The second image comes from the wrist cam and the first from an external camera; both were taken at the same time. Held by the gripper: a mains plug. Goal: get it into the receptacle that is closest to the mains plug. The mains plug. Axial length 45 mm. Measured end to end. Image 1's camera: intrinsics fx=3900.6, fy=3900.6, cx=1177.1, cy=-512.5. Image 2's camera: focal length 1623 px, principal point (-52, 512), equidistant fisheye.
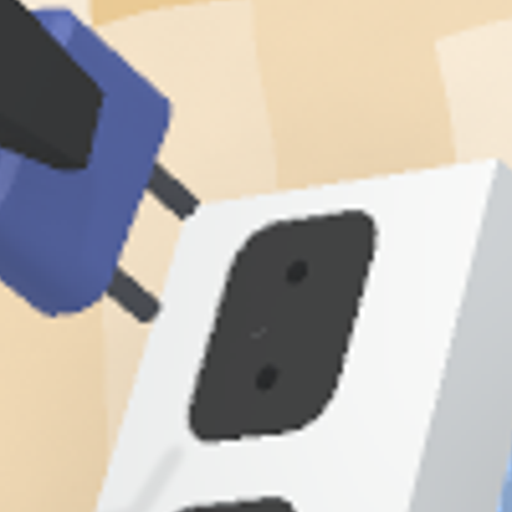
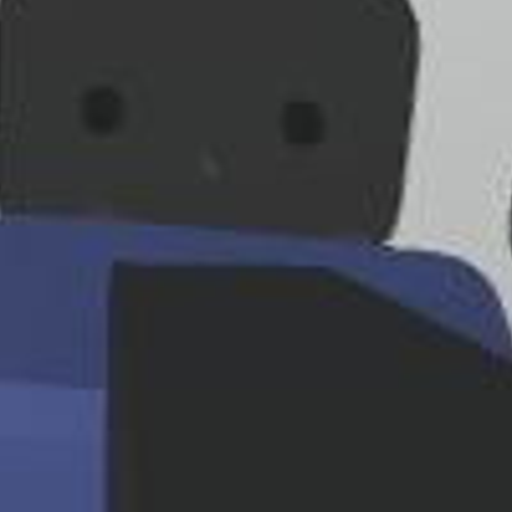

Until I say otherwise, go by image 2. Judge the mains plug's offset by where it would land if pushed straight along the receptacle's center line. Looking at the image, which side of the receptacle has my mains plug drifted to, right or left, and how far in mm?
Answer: Right, 1.2 mm
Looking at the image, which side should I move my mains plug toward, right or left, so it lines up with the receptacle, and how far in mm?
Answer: Left, 1.2 mm
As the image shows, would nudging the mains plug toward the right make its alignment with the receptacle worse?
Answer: Yes
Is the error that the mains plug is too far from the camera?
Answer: Yes
